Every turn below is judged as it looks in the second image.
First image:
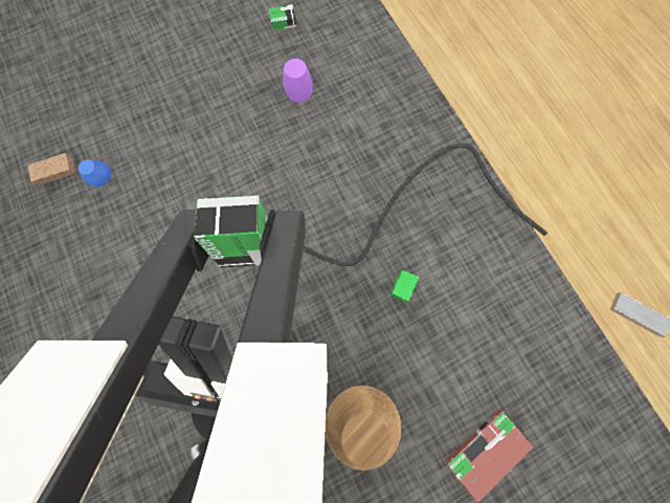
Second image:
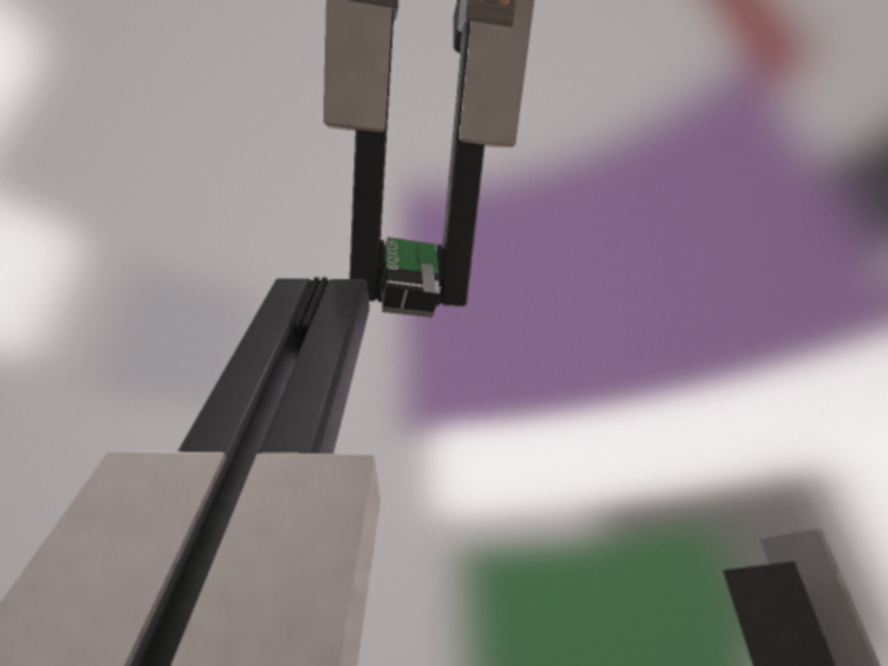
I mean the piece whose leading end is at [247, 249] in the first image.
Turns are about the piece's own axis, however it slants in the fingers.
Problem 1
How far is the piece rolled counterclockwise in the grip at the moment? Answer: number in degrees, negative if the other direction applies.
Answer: -5
